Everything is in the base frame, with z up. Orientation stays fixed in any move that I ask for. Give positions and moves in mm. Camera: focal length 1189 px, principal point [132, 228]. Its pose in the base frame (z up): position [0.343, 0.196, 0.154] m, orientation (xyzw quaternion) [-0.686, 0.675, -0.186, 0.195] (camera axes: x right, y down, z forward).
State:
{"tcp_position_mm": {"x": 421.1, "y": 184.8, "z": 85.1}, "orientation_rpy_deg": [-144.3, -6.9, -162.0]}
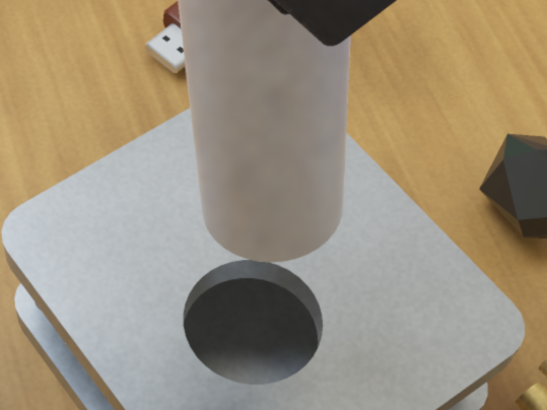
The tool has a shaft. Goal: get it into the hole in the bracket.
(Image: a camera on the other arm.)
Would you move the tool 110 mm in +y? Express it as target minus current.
{"x": 0.0, "y": 110.0, "z": 0.0}
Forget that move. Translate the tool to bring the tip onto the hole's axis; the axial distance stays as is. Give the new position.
{"x": 421.0, "y": 184.8, "z": 85.1}
